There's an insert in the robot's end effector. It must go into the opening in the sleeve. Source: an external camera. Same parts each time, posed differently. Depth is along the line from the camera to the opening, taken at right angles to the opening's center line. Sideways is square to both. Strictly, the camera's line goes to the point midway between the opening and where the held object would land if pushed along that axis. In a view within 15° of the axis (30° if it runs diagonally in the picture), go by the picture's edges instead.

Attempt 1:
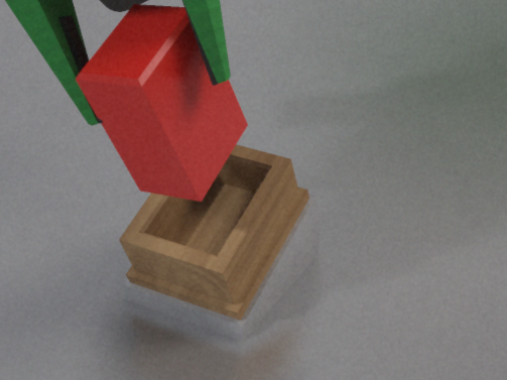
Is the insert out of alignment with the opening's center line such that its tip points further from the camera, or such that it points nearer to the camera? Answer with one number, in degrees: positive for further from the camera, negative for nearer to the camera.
-6
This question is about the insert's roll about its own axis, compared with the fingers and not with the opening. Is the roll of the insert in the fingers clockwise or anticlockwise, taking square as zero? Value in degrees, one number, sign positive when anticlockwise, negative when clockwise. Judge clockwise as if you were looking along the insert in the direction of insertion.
-30

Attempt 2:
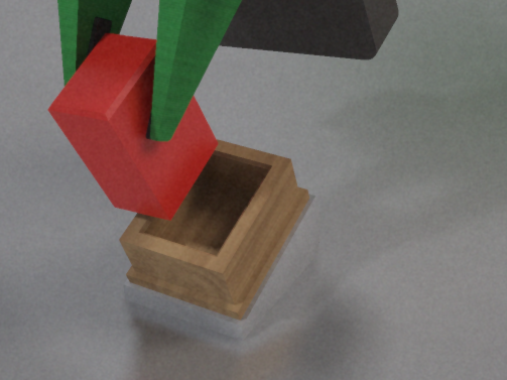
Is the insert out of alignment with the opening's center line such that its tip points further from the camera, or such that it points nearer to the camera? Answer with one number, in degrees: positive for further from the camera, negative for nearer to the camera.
-3
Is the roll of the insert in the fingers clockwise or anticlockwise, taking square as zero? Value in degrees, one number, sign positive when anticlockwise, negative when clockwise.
0

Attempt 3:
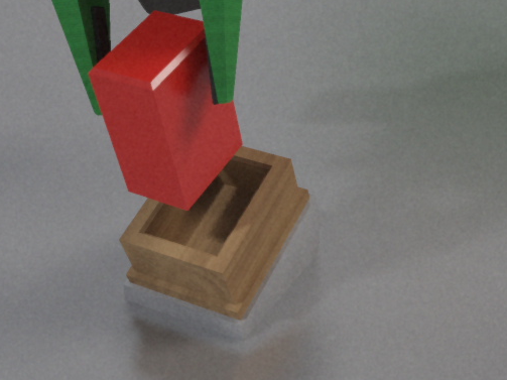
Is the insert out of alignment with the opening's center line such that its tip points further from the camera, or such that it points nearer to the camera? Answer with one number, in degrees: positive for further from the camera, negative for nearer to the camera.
-6
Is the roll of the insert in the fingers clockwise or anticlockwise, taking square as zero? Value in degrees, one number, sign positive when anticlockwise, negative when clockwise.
-24

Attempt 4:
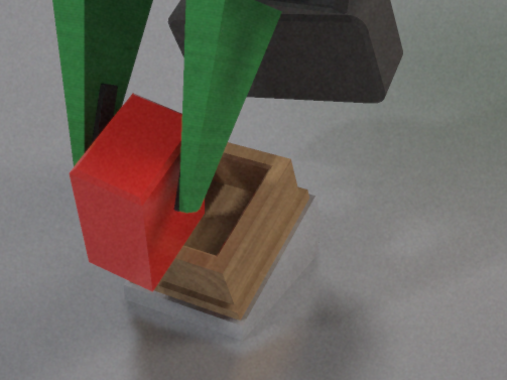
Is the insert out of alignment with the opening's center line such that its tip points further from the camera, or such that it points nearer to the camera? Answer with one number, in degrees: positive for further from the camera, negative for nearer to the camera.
9
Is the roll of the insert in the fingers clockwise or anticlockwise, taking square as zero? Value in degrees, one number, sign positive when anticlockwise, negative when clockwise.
-5

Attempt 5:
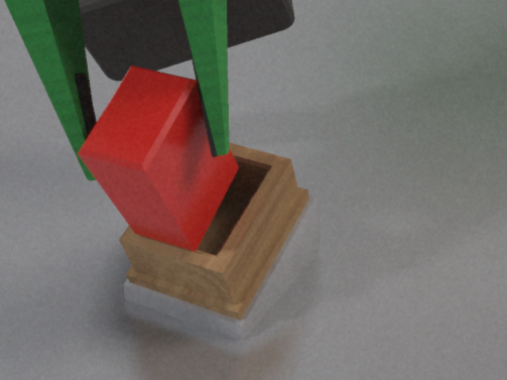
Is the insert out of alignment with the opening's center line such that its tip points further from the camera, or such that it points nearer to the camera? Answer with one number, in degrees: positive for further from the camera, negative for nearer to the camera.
6
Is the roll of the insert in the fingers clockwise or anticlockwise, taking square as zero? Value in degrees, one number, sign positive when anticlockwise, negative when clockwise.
-30

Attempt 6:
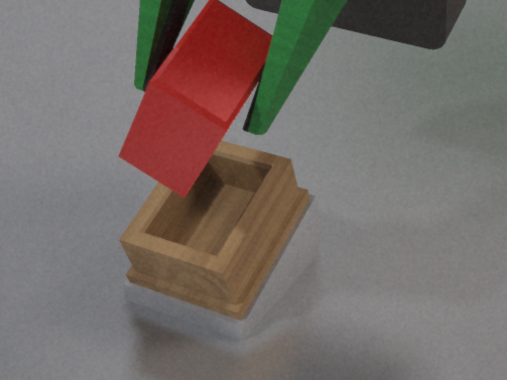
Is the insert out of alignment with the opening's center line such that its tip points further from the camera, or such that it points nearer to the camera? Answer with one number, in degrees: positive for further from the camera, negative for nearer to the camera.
25
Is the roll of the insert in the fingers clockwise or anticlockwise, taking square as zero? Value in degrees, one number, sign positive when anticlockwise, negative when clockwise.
0

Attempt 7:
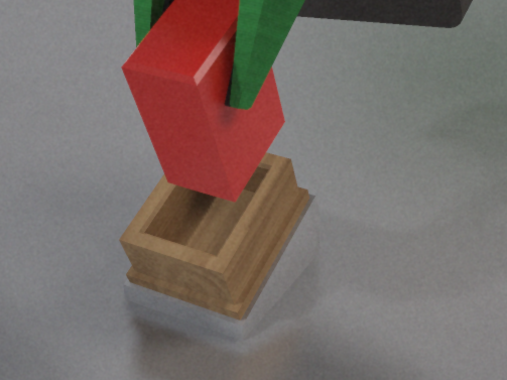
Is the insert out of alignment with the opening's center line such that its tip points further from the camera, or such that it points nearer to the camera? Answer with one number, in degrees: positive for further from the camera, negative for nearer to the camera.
0
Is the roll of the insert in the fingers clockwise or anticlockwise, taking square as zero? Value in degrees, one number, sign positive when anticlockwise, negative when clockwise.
0

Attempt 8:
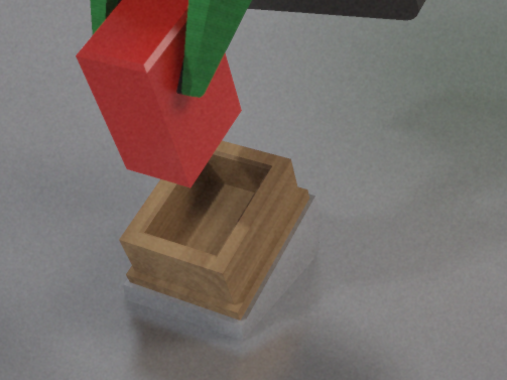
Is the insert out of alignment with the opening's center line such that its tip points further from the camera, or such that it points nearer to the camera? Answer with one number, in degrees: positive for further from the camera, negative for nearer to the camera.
0
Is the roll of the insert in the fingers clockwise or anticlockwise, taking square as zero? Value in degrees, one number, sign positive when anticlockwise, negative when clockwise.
0
